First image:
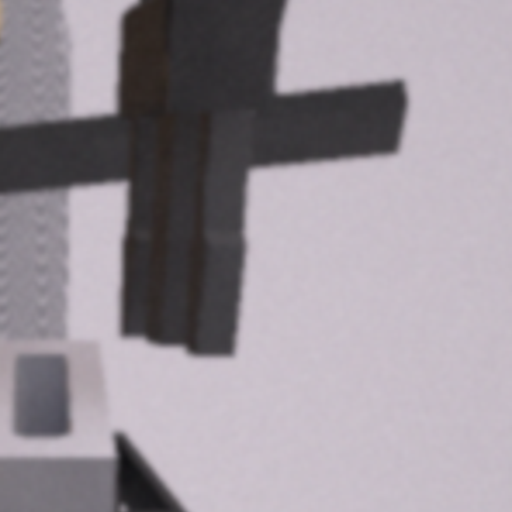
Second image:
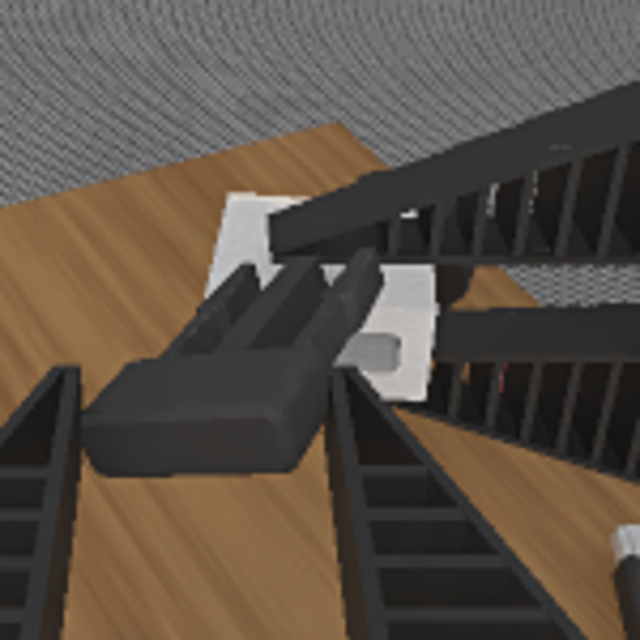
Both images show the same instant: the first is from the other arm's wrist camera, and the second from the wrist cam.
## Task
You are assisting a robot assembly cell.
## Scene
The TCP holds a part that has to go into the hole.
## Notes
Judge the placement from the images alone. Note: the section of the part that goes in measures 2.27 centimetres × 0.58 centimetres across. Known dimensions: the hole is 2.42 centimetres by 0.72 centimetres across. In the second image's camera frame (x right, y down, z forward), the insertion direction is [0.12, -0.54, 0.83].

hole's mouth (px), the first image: [41, 391]
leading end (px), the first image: [172, 346]
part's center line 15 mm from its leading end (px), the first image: [180, 225]
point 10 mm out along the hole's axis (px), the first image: [41, 318]
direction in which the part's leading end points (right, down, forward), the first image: [-0.04, 0.99, 0.15]
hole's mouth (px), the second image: [317, 348]
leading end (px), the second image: [310, 273]
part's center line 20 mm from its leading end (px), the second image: [256, 345]
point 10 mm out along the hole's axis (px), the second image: [313, 389]
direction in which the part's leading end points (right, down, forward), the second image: [0.40, -0.46, 0.79]
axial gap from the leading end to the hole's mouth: 5.7 mm
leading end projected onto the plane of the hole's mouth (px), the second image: [312, 252]
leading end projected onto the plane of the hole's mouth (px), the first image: [170, 386]
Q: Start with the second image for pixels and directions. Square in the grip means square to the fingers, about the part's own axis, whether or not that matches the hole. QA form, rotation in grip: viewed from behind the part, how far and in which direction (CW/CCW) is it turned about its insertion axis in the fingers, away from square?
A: 19° CCW
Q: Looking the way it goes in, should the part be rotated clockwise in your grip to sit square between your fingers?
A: Yes
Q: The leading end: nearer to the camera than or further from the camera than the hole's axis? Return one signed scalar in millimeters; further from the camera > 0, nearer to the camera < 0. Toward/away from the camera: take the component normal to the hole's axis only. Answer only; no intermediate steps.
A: -16.5
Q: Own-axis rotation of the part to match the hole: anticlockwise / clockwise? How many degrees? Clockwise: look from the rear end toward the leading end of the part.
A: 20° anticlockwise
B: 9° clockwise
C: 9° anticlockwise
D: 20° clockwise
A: D
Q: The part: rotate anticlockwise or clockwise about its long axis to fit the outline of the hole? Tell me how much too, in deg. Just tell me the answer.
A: 20° clockwise
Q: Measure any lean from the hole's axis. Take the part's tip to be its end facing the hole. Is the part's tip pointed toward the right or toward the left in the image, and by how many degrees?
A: Toward the right, 17°
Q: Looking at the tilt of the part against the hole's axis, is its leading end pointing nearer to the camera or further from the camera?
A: further
